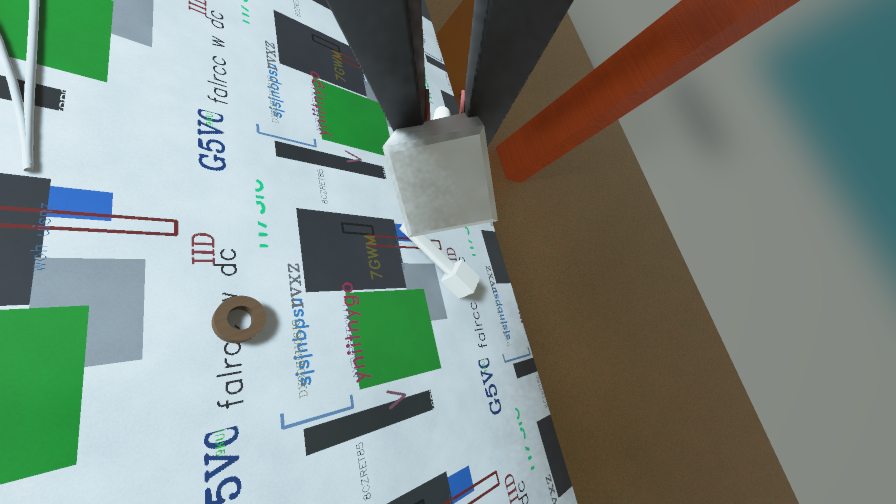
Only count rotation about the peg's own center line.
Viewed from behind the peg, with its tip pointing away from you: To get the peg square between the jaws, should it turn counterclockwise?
no
